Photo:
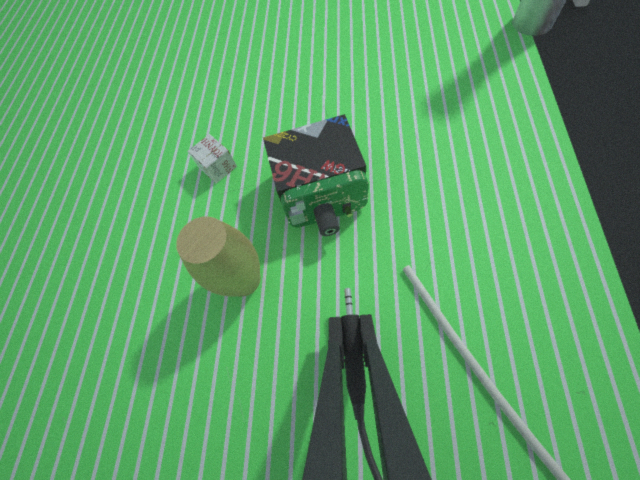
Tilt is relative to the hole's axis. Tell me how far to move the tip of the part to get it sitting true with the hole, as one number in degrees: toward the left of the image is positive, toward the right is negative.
12.2°
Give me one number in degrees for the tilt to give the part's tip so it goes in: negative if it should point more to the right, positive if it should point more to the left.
+12.2°
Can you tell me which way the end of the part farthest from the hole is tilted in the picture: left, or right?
Left
